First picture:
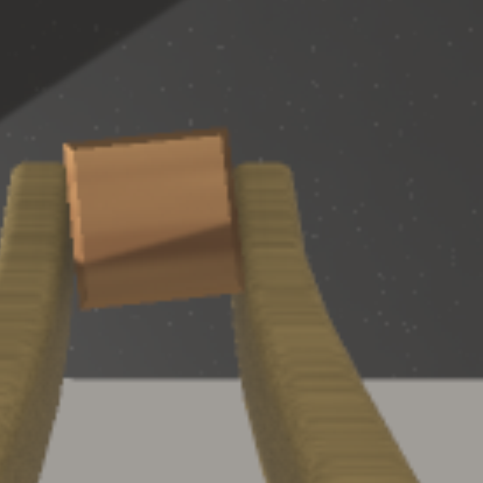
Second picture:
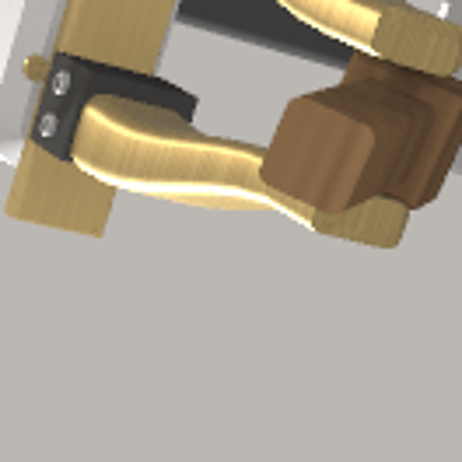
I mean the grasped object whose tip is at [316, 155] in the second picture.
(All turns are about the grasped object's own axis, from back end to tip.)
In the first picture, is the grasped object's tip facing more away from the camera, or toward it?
away
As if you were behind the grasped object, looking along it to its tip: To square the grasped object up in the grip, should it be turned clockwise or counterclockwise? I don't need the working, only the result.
clockwise
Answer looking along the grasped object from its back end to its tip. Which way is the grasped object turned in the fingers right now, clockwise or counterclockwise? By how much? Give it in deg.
counterclockwise, 6°
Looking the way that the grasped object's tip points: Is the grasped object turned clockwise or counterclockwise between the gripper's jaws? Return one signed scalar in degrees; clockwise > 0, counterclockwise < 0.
-6
